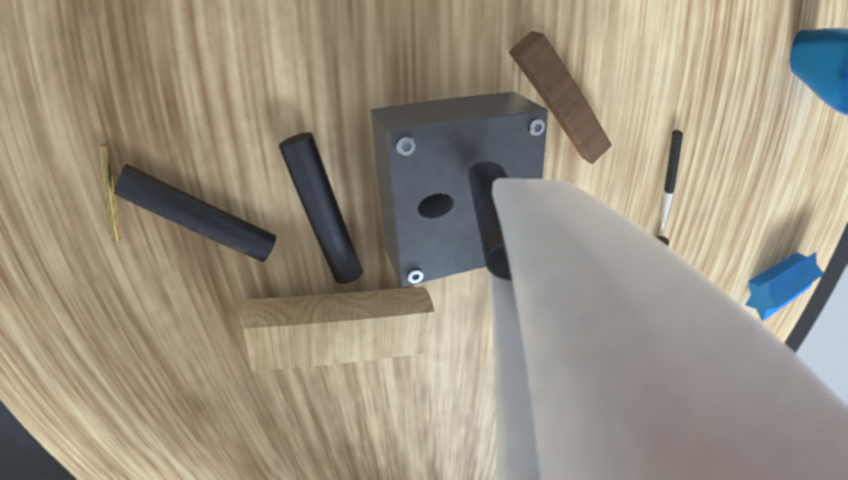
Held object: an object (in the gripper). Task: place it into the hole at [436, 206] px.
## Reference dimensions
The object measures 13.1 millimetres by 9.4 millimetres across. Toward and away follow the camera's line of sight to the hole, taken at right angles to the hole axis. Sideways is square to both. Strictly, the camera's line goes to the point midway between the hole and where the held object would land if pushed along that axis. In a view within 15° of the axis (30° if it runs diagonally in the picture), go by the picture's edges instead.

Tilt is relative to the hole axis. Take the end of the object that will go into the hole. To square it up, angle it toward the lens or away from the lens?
Toward the lens
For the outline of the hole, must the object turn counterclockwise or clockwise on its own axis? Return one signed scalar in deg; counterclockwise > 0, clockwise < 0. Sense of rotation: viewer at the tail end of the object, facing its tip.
3
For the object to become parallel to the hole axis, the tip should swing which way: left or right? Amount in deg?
left, 10 degrees
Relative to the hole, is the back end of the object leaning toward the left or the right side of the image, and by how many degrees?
Toward the left side, 10 degrees
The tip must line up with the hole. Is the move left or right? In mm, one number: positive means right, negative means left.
-20.6
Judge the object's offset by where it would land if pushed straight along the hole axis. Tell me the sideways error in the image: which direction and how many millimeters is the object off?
Right, 20.6 mm
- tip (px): (486, 174)
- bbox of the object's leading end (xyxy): [467, 161, 505, 187]
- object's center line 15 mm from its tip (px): (491, 187)
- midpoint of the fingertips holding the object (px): (518, 216)
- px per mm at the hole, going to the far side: 2.3
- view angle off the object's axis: 17 degrees
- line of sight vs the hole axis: 35 degrees
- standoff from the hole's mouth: 4.3 mm
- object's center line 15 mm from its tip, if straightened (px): (506, 193)
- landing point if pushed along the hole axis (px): (481, 169)
